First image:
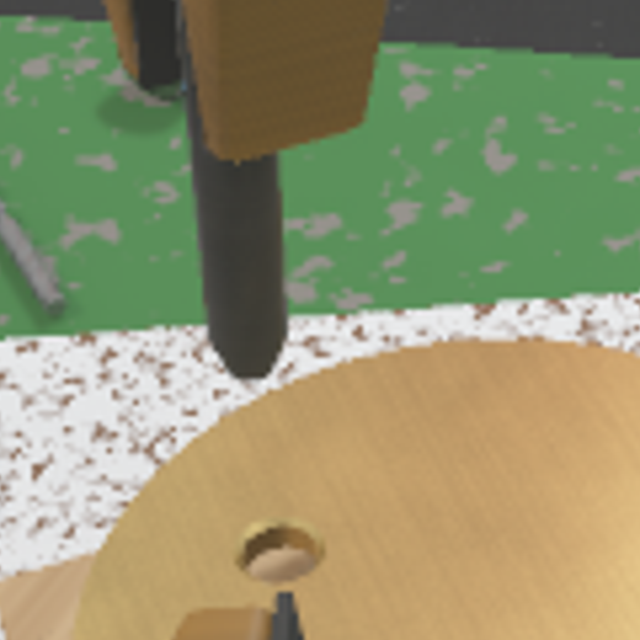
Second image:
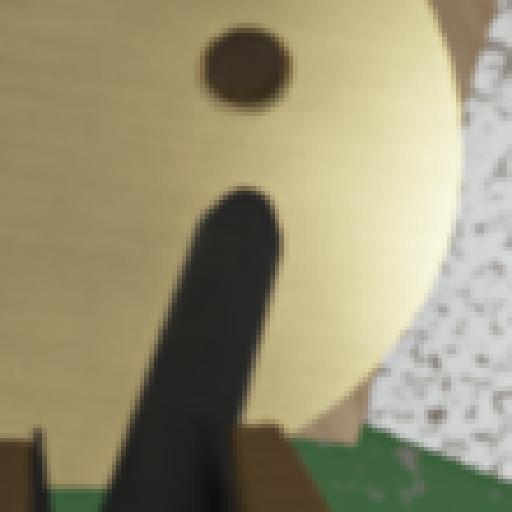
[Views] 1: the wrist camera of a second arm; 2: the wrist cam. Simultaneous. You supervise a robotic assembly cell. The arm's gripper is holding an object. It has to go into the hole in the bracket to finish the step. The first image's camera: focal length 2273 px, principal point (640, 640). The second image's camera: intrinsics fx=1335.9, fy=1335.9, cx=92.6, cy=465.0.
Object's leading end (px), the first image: (249, 361)
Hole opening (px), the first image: (279, 549)
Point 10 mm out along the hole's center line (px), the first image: (271, 500)
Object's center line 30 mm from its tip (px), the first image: (237, 196)
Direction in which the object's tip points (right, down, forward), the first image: [-0.09, 0.55, 0.83]
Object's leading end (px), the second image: (246, 212)
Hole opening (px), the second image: (245, 72)
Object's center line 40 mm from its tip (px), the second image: (181, 437)
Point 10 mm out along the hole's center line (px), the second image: (245, 107)
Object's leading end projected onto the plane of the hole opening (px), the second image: (246, 73)
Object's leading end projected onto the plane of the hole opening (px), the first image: (279, 548)
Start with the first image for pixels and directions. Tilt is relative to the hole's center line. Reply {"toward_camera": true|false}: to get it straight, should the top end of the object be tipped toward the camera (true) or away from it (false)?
{"toward_camera": false}
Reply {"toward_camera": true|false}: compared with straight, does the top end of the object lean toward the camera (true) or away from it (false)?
{"toward_camera": true}
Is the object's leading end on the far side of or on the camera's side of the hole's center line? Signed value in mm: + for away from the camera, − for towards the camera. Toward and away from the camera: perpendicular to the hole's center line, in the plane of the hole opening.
0.2
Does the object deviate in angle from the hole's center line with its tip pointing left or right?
Left
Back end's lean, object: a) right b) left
a
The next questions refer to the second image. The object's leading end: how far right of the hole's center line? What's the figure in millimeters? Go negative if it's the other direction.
0.2
